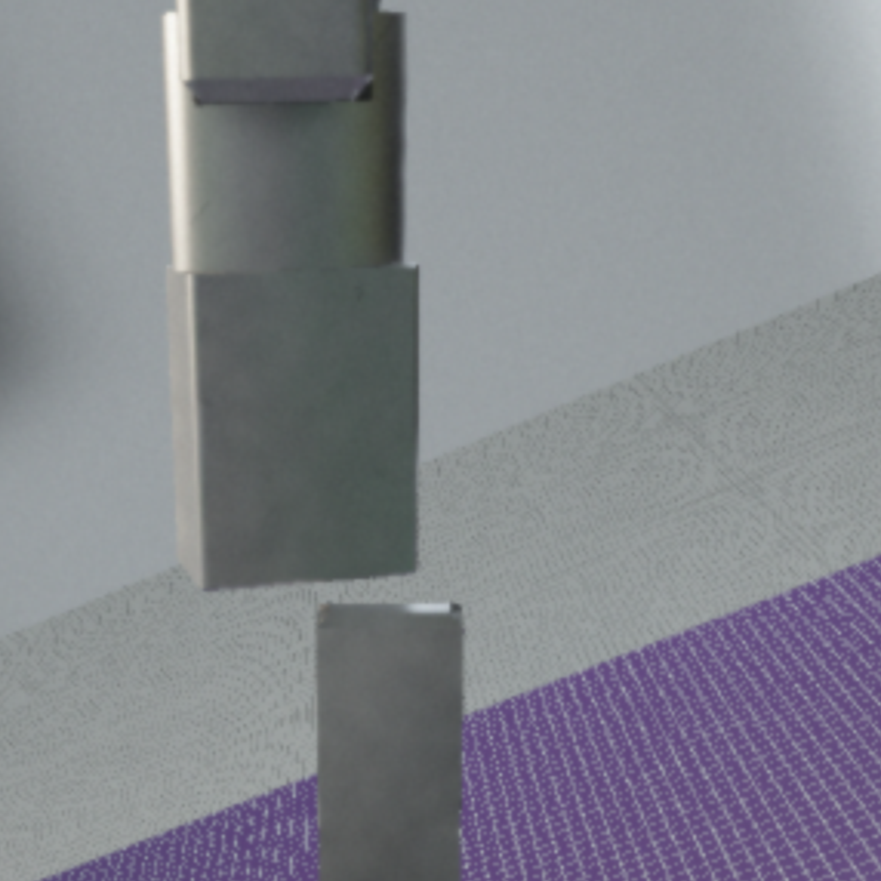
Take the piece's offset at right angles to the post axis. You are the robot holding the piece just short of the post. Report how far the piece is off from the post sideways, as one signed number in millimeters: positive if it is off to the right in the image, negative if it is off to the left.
-6.5 mm

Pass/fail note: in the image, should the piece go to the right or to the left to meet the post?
To the right

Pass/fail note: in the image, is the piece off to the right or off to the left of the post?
Off to the left

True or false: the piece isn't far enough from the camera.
False

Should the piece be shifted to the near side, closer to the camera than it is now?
Yes

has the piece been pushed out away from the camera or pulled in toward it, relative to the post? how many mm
pushed out away from the camera, 2.7 mm
